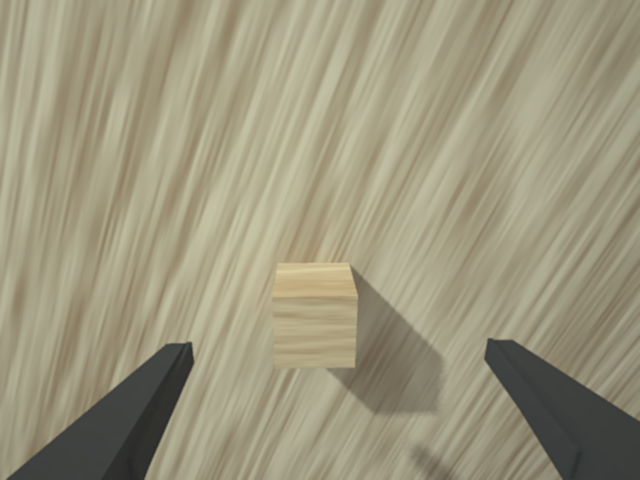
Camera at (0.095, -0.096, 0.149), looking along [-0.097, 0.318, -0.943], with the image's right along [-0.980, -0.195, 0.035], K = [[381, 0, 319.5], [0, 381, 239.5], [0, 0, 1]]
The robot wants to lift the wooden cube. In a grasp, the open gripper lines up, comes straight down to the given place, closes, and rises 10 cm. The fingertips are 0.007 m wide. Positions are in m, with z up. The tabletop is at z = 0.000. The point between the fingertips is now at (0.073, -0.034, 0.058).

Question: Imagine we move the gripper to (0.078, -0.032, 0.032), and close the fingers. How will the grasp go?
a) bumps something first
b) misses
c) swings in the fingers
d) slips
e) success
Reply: b
